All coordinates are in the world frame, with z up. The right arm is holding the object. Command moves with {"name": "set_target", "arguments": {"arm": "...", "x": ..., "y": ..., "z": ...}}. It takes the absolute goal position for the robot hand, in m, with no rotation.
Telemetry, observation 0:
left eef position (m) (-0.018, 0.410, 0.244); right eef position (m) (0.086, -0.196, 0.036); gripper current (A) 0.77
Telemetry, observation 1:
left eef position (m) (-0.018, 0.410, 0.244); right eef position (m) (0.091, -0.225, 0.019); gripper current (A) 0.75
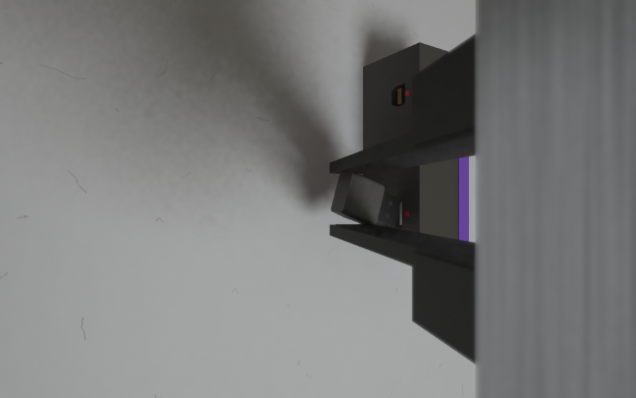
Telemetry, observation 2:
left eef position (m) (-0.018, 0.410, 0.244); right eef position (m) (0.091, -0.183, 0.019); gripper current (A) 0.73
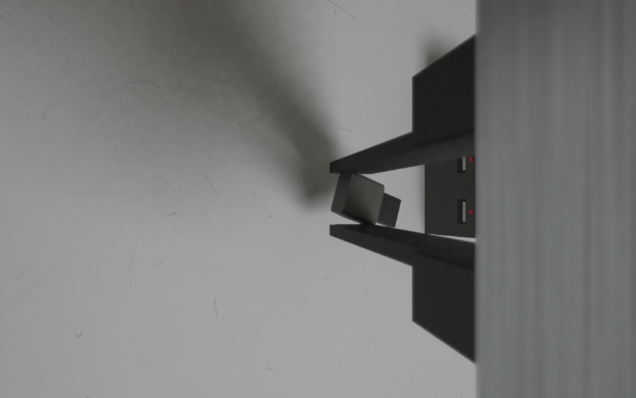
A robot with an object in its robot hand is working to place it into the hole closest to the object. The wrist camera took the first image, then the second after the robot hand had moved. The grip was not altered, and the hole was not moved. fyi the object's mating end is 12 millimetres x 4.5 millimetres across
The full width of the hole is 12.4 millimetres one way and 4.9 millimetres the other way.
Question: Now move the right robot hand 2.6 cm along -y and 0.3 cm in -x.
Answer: {"name": "set_target", "arguments": {"arm": "right", "x": 0.088, "y": -0.209, "z": 0.019}}

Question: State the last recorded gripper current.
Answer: 0.73 A

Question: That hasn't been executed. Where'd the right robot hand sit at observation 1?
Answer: (0.091, -0.225, 0.019)

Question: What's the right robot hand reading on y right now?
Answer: -0.183 m
